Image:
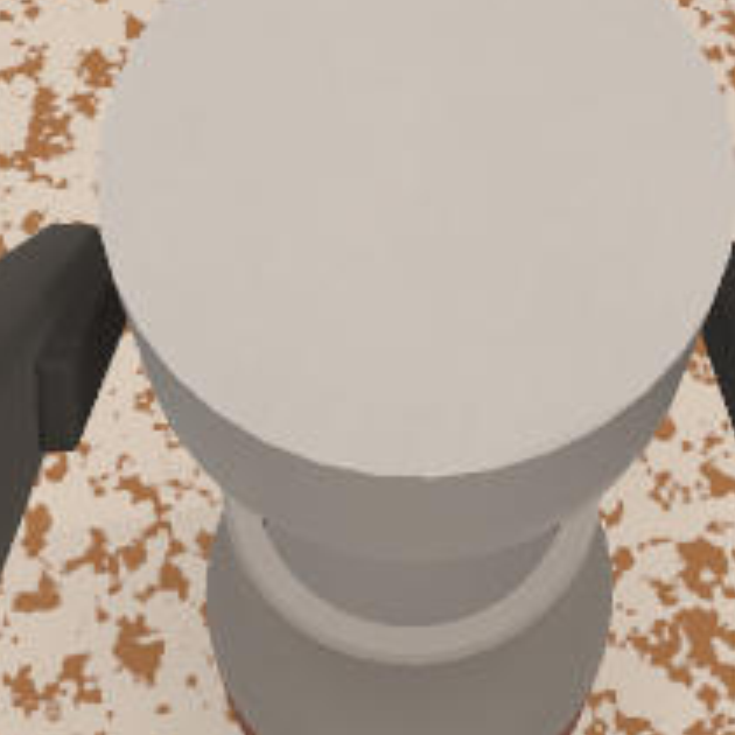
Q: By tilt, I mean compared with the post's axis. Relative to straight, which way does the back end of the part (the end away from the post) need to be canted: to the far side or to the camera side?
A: Far side

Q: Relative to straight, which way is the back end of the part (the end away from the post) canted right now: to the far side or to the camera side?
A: Camera side
